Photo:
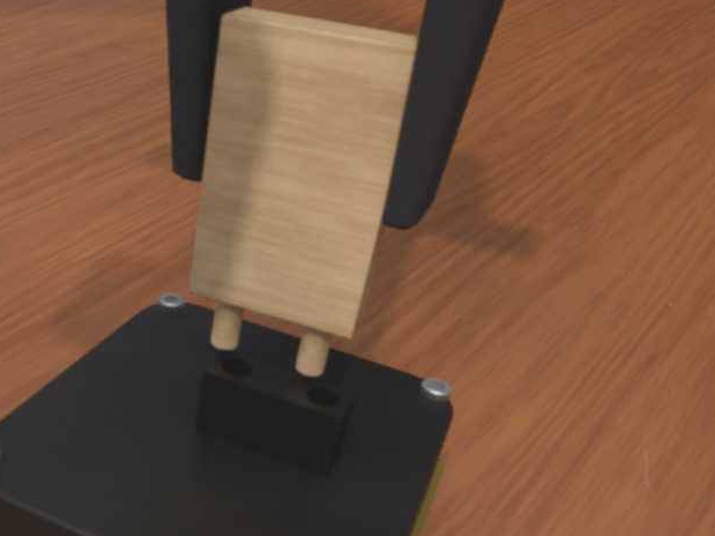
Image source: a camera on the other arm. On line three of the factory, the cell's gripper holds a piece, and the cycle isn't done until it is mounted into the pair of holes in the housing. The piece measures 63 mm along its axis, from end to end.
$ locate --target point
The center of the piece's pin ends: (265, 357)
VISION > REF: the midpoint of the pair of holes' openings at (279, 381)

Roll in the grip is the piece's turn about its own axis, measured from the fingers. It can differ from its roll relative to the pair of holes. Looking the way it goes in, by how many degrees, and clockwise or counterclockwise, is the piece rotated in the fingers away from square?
It's rotated 3.9° counterclockwise away from square.

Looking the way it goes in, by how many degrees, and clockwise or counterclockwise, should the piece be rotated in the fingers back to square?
It should be rotated 3.9° clockwise back to square.
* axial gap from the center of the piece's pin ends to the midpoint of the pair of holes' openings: 1.1 mm

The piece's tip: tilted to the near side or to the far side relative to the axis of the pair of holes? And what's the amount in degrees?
0.5 degrees to the far side
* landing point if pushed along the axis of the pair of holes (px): (265, 362)

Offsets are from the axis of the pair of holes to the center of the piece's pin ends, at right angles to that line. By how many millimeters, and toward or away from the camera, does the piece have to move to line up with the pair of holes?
6.3 mm toward the camera.

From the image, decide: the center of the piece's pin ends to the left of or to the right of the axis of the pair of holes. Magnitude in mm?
3.4 mm left

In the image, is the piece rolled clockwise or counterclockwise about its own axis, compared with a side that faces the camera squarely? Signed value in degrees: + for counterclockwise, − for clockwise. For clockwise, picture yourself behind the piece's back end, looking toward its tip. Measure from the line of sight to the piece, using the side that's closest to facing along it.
-12.3
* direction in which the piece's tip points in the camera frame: [-0.10, 0.85, 0.52]
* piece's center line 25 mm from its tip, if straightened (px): (287, 242)

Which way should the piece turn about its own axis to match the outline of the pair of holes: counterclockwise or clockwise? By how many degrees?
3.9 degrees clockwise

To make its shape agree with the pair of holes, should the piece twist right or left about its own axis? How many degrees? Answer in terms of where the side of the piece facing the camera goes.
3.9 degrees left
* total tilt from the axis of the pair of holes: 0.5 degrees
